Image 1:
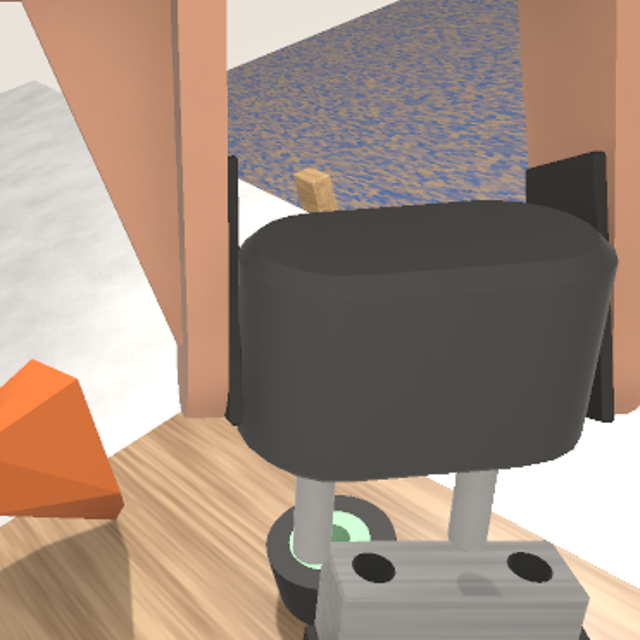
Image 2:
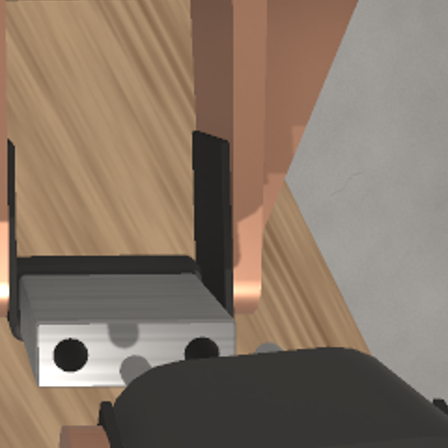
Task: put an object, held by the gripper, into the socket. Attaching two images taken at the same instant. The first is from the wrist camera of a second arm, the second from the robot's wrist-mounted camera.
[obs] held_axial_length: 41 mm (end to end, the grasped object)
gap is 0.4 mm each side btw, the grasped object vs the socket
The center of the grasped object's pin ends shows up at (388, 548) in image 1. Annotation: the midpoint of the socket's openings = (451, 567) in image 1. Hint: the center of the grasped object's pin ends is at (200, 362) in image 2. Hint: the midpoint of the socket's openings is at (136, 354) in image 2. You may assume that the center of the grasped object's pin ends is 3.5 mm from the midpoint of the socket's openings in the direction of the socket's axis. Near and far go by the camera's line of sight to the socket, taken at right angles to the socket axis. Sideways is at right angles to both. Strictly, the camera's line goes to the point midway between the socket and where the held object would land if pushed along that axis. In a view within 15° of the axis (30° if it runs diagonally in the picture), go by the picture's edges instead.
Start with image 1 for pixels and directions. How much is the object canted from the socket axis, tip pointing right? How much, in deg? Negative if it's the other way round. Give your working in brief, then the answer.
Tip at (388, 548)
30 mm back along its center line: (412, 330)
If it were straight, that would be at (422, 328)
The difference has a component of 9.1 px left
At about 10.07 px/mm, that's 9.1 / 10.07 = 0.9 mm
Its rear end leans asin(0.9 / 30) = 2° that way, so its tip points right
Answer: 2
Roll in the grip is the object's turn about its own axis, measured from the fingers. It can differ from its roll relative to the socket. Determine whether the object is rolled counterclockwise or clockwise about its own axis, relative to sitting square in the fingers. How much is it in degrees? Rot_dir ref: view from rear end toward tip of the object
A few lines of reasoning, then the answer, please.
Across its tip, its midline runs from (293, 556) to (483, 540)
Square in the fingers, that would run from (292, 551) to (486, 544)
So it's rolled about 4° counterclockwise
Answer: counterclockwise, 4°
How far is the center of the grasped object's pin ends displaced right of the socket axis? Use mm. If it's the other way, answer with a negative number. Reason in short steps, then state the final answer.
Tip at (388, 548), socket at (451, 567)
Gap along the axis ≈ 3.5 mm
Pushed straight in, it lands at (385, 570)
Its miss has a component of 65.0 px left
Scale that way ≈ 9.0 px/mm
Offset = 65.0 / 9.0 = 7.2 mm
Answer: -7.2
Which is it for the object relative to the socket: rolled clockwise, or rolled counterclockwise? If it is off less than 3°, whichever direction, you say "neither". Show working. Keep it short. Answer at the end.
Across its tip, its midline runs from (293, 556) to (483, 540)
Matched to the socket, that would run from (292, 551) to (486, 544)
So it's rolled about 4° counterclockwise
Answer: counterclockwise
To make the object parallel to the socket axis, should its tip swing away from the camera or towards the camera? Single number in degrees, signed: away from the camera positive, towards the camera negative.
-2
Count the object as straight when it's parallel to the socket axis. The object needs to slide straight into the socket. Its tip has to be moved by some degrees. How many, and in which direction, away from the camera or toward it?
2 degrees, toward the camera.
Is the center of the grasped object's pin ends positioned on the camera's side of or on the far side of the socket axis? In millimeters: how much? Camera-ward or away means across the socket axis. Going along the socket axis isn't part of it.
camera's side, 3.9 mm
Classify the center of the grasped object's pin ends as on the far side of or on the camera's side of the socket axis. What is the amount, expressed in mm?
camera's side, 3.9 mm
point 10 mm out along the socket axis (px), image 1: (464, 501)
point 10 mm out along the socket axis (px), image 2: (155, 388)
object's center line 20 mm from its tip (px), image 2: (261, 437)
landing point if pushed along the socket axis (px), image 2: (192, 351)
